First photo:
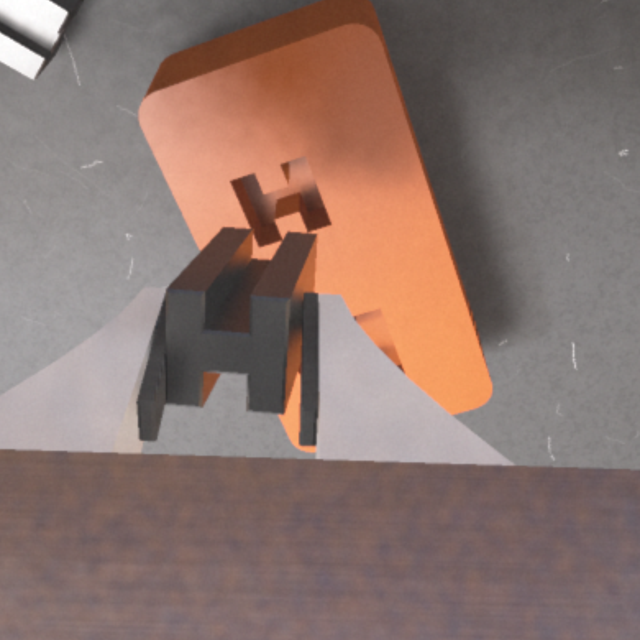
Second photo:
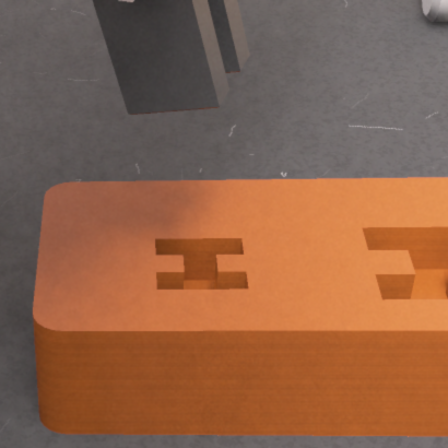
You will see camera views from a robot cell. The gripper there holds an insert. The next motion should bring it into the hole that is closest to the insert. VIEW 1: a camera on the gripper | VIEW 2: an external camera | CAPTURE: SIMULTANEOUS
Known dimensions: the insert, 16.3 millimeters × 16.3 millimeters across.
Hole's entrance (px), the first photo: [281, 203]
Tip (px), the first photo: [268, 275]
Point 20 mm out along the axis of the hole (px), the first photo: [277, 249]
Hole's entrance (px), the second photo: [200, 263]
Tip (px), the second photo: [189, 86]
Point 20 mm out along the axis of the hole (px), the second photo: [205, 169]
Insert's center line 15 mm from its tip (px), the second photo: [167, 3]
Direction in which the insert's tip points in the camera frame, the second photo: [0.33, 0.73, 0.61]
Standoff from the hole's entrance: 35.7 mm
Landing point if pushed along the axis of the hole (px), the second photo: [182, 262]
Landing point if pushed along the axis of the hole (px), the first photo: [276, 188]
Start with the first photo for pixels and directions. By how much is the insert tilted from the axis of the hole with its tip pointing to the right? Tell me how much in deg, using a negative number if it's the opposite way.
+7
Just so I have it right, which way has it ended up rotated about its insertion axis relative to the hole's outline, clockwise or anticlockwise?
Clockwise
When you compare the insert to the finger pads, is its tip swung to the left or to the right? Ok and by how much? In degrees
Right, 6 deg
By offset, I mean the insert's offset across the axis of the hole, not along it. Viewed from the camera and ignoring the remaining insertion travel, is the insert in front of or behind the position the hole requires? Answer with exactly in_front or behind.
in_front
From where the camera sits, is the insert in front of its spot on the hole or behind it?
in front
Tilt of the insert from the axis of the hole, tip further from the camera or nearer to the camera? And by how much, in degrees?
Further, 15 deg
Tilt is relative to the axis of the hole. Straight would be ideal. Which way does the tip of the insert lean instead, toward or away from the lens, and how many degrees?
Away from the lens, 15°
